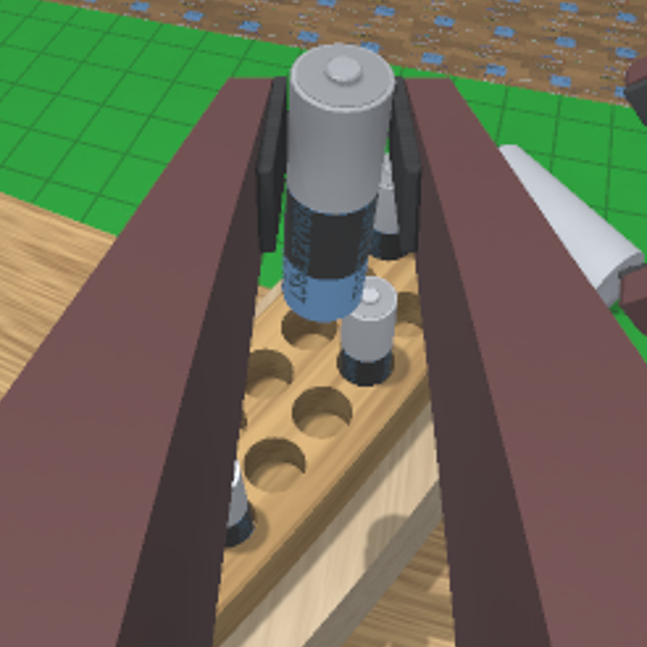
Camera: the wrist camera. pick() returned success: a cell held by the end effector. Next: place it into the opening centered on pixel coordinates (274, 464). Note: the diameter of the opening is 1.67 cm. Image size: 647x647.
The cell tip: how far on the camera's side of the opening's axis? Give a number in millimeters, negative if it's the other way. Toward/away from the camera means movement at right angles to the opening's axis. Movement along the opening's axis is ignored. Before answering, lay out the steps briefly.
Tip at (322, 289), opening at (274, 464)
Gap along the axis ≈ 88.9 mm
Pushed straight in, it lands at (325, 480)
Its miss has a component of 19.4 px towards the camera
Scale that way ≈ 3.37 px/mm
Offset = 19.4 / 3.37 = 5.8 mm
=> 5.8

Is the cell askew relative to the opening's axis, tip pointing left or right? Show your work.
Tip at (322, 289)
50 mm back along its center line: (343, 74)
If it were straight, that would be at (318, 73)
The difference has a component of 24.5 px right
At about 7.38 px/mm, that's 24.5 / 7.38 = 3.3 mm
Its top leans asin(3.3 / 50) = 4° that way, so its tip points left
=> Left

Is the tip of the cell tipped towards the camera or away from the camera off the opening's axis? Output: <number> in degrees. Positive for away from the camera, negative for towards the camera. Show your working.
If it were straight, the cell would be seen about 35° from end-on
It's seen about 35° from end-on
Its top leans 35 - 35 = 0°
=> 0

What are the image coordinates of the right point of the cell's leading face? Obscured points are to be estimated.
(362, 287)

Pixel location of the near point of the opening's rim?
(276, 492)
